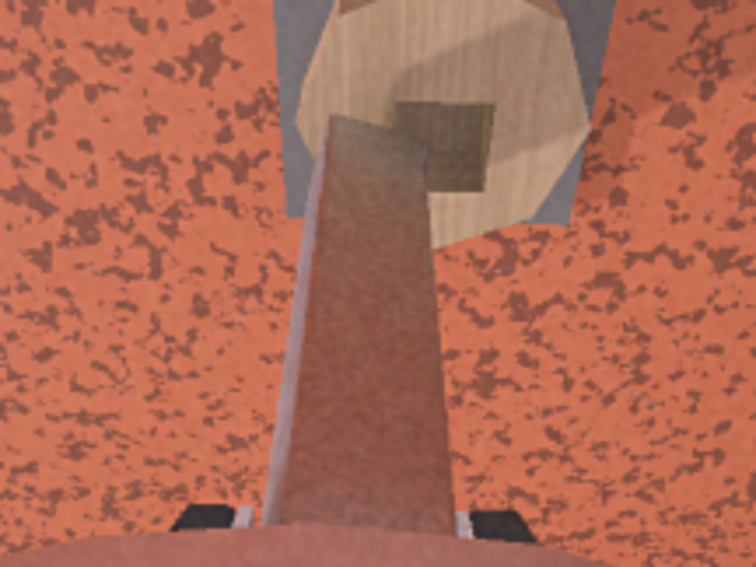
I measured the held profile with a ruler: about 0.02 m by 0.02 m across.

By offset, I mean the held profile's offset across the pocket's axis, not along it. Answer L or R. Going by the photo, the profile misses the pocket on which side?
L
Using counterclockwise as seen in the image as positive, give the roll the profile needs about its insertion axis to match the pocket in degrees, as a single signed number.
15
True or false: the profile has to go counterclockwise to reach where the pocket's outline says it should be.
True.
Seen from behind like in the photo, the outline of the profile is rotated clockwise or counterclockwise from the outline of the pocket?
clockwise
